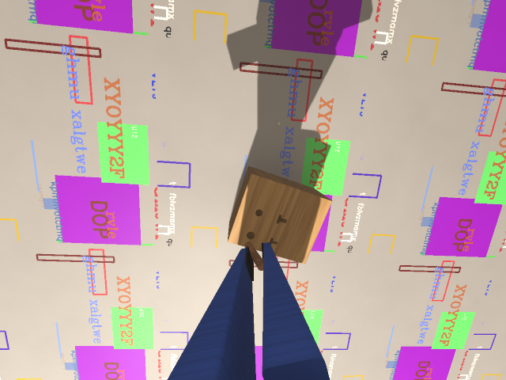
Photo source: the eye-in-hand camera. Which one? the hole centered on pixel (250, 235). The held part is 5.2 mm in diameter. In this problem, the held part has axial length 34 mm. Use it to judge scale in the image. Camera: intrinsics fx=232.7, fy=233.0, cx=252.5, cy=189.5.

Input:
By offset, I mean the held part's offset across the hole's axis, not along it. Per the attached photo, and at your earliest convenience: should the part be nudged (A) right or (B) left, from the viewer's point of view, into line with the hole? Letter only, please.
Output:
A

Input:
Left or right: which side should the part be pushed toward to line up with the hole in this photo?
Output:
right

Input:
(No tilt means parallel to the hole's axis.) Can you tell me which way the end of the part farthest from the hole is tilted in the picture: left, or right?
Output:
Right

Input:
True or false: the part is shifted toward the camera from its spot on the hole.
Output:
False

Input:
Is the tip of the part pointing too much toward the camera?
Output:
No
